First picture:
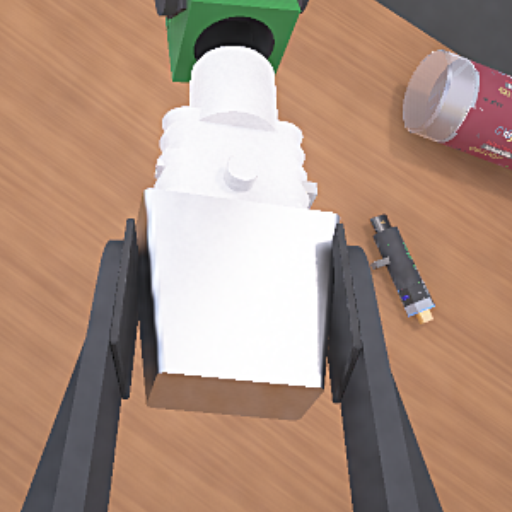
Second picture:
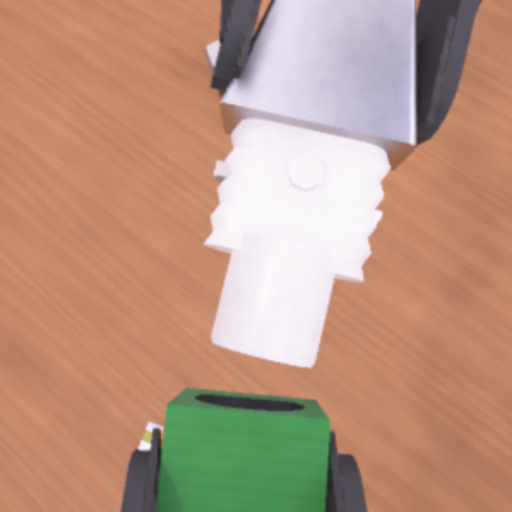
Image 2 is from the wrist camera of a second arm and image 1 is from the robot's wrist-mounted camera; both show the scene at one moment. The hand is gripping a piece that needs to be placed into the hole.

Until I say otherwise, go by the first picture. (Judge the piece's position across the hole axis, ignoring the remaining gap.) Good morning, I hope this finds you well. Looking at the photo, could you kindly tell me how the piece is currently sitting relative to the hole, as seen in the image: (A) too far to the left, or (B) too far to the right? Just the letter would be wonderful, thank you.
A

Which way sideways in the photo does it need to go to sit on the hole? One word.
right

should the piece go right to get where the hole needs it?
yes

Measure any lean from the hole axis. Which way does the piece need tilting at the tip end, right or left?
Left

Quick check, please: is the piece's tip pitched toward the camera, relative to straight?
No

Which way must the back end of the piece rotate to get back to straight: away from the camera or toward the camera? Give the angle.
Away from the camera, 4°
